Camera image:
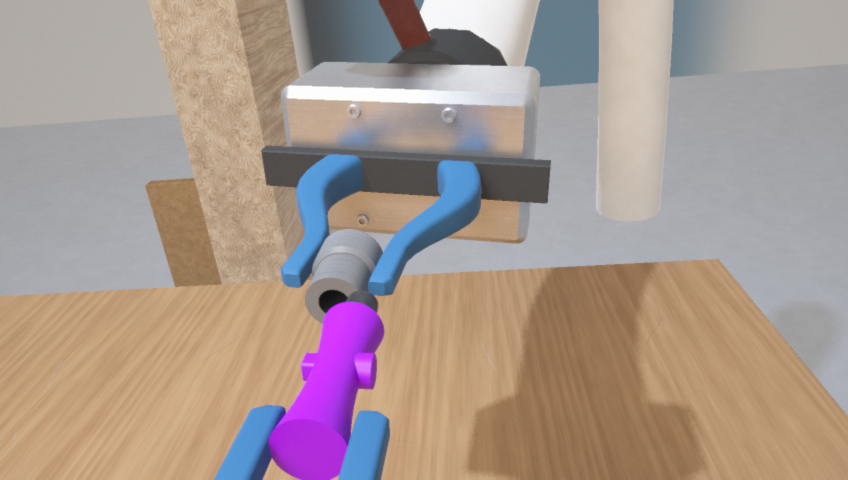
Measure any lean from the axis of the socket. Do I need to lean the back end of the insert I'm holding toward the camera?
No.
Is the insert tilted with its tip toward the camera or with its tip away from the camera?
It's tilted 3° with its tip away from the camera.
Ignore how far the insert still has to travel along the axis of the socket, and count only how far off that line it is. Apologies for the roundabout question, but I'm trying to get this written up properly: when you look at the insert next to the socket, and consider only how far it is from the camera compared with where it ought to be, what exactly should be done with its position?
Move it farther from the camera
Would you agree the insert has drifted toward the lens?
Yes
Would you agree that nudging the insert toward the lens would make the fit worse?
Yes
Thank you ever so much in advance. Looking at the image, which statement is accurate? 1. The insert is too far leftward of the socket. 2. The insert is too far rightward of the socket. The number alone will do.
2
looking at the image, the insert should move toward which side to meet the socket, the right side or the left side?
the left side
